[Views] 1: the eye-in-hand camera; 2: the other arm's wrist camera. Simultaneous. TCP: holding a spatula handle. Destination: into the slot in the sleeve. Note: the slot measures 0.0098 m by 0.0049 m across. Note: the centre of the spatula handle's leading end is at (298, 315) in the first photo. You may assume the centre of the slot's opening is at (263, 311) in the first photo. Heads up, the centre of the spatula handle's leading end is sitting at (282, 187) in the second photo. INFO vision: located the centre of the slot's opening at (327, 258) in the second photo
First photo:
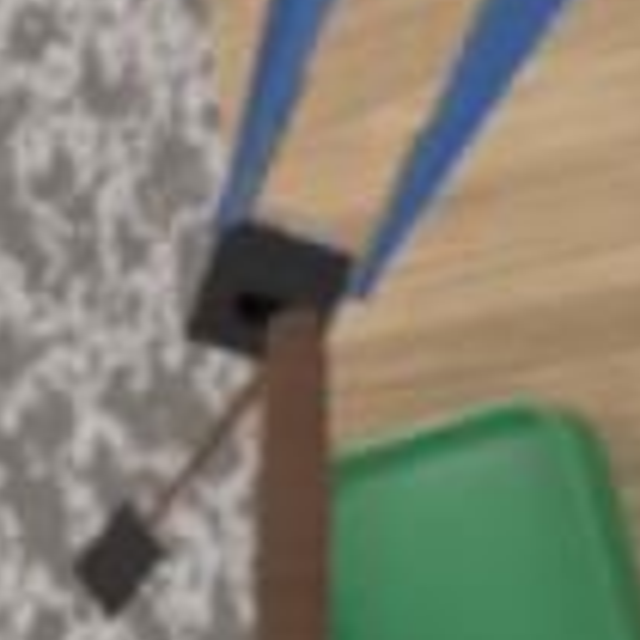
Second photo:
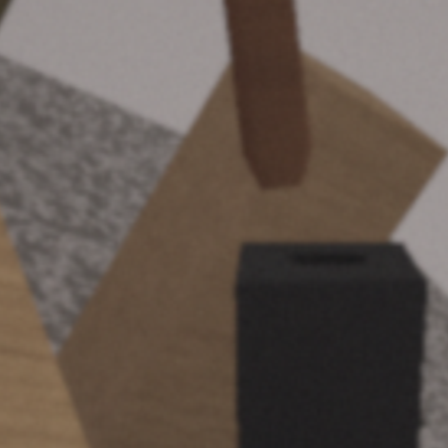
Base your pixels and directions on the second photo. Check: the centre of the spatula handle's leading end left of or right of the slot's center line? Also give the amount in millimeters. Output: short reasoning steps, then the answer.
Leading end at (282, 187), slot at (327, 258)
Gap along the axis ≈ 9.1 mm
Pushed straight in, it lands at (282, 266)
Its miss has a component of 45.3 px left
Scale that way ≈ 8.62 px/mm
Offset = 45.3 / 8.62 = 5.3 mm
Answer: left, 5.3 mm
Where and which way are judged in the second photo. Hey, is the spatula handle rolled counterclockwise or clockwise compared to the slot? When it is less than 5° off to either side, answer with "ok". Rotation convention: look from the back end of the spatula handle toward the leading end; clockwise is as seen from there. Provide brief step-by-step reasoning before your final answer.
Across its leading end, its midline runs from (262, 190) to (301, 184)
Matched to the slot, that would run from (260, 190) to (304, 184)
So it's rolled about 24° counterclockwise
Answer: counterclockwise
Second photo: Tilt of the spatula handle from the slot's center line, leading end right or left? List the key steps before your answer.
Leading end at (282, 187)
10 mm back along its center line: (271, 96)
If it were straight, that would be at (282, 96)
The difference has a component of 11.8 px left
At about 9.26 px/mm, that's 11.8 / 9.26 = 1.3 mm
Its back end leans asin(1.3 / 10) = 7° that way, so its leading end points right
Answer: right
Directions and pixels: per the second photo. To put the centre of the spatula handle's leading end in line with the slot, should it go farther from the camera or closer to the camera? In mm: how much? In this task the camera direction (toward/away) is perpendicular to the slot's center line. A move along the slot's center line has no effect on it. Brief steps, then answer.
Leading end at (282, 187), slot at (327, 258)
Gap along the axis ≈ 9.1 mm
Pushed straight in, it lands at (282, 266)
Its miss has a component of 7.9 px closer to the camera
Scale that way ≈ 2.49 px/mm
Offset = 7.9 / 2.49 = 3.2 mm
Answer: farther, 3.2 mm
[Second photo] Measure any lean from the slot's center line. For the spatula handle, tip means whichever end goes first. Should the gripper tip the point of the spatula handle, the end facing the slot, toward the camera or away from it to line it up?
Away from it
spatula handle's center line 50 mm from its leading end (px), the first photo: (294, 457)
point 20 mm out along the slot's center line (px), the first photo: (247, 335)
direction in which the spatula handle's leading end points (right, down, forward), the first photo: [-0.01, -0.30, 0.95]
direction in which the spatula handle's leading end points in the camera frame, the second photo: [0.11, 0.98, 0.14]
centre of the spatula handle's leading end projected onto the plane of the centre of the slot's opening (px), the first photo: (303, 305)
